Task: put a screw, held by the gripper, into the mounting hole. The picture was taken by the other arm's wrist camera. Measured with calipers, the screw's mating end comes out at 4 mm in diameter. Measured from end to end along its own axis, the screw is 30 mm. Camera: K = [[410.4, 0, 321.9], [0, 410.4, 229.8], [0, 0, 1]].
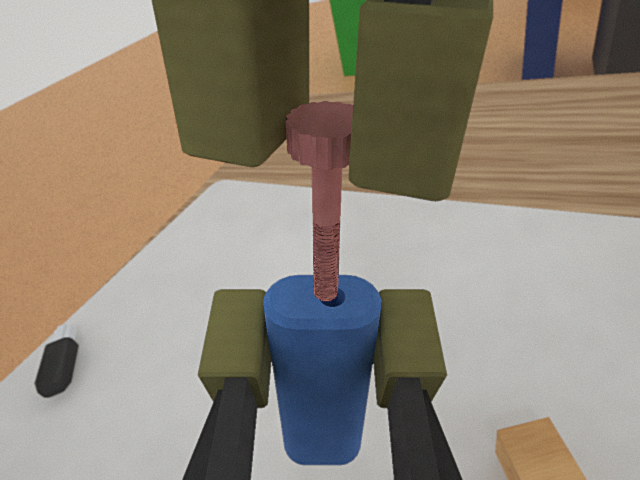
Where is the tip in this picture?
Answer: (325, 292)
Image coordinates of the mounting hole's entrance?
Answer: (332, 296)
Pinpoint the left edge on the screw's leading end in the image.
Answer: (313, 292)
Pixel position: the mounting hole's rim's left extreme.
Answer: (319, 296)
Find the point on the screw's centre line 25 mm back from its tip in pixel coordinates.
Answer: (327, 156)
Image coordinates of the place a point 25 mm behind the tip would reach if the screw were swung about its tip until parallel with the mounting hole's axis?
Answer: (327, 156)
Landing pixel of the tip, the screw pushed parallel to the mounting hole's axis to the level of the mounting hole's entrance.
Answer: (325, 307)
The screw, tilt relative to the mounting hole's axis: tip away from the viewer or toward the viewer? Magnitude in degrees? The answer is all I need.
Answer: 0 degrees
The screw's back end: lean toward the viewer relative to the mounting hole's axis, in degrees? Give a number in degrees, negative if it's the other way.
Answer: 0
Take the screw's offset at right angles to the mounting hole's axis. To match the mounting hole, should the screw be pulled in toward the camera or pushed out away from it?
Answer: Pushed out
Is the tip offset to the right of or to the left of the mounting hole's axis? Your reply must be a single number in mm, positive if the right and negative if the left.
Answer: -1.1
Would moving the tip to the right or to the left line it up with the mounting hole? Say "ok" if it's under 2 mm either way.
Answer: ok
